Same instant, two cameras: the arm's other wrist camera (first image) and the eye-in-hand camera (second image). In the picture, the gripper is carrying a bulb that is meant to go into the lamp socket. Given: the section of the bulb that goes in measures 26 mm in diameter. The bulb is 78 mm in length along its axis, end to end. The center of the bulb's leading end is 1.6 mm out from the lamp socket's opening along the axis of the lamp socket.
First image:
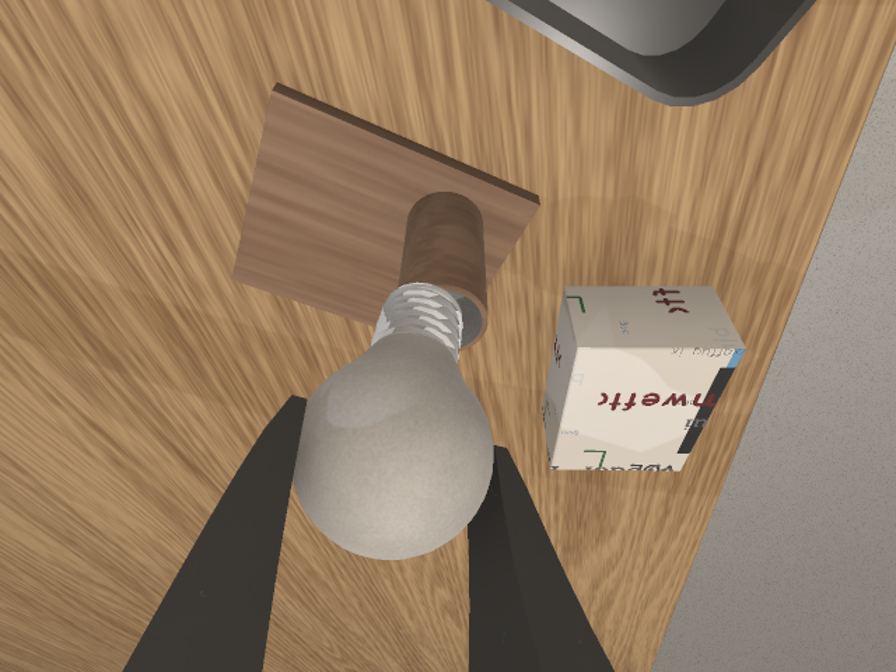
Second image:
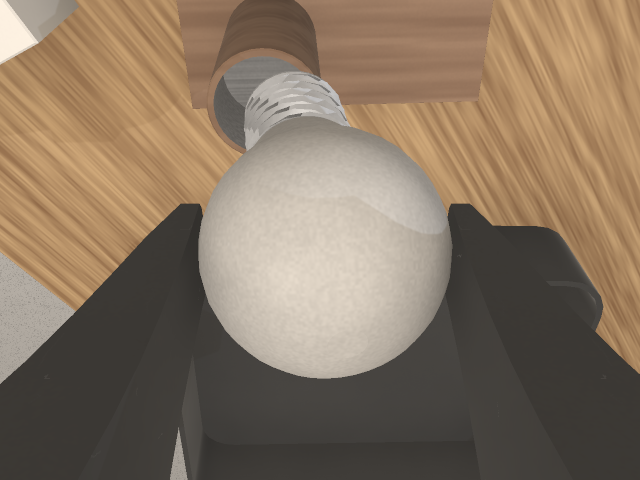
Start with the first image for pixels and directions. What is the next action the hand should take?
Swing the bulb's back end 4° right and 5° away from the camera, pivoting on its leading end. Shift the bulb 6 mm right and 4 mm away from the camera. Then guide it straight in.
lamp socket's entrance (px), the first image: (441, 322)
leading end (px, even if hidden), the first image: (422, 314)
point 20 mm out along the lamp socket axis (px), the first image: (439, 367)
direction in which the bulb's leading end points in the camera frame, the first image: [0.10, -0.62, 0.78]
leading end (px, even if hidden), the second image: (292, 115)
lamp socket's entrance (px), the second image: (265, 107)
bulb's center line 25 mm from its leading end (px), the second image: (304, 166)
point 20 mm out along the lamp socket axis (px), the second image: (262, 141)
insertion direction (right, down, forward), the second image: [-0.05, -0.59, 0.81]
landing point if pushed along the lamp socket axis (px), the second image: (292, 113)
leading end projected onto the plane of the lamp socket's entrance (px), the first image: (423, 311)
